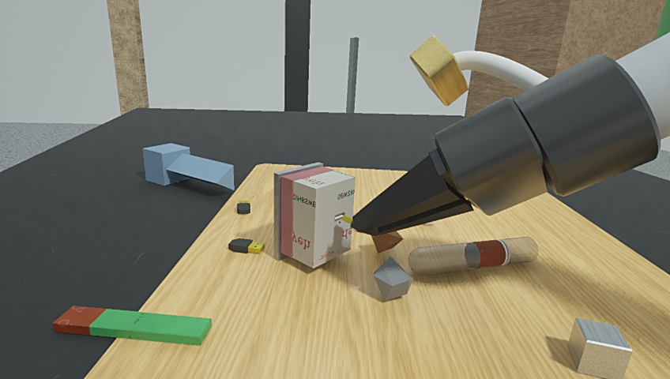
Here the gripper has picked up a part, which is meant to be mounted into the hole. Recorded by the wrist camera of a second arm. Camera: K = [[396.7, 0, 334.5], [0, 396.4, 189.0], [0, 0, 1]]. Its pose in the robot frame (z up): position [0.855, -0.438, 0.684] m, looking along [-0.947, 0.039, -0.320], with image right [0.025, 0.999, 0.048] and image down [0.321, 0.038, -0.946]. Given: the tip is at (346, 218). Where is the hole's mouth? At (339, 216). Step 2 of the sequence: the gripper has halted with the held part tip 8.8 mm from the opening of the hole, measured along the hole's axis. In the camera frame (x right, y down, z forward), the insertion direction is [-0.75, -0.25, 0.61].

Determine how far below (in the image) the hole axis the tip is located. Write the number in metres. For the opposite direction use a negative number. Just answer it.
-0.0002
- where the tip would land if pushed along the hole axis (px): (338, 215)

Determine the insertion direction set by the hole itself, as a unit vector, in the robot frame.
[-0.68, -0.73, 0.00]
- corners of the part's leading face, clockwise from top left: (343, 214), (352, 217), (350, 222), (341, 219)

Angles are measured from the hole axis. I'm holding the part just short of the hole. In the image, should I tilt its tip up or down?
Down

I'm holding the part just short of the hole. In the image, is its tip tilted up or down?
Up

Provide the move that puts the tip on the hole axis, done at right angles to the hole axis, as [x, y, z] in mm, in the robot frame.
[-1.2, 1.1, -1.1]

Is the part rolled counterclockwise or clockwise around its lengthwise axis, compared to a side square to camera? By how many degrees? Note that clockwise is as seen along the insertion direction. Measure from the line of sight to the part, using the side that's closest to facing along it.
Hard to tell from this view: probably between 7 degrees clockwise and 21 degrees counterclockwise. I'd look again from closer, or from another side.

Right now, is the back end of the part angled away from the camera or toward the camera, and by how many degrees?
Toward the camera, 6 degrees

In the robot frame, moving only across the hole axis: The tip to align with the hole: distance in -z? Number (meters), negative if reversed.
+0.0011
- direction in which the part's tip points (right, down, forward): [-0.66, -0.28, 0.70]

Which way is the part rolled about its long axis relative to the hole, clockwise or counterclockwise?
clockwise
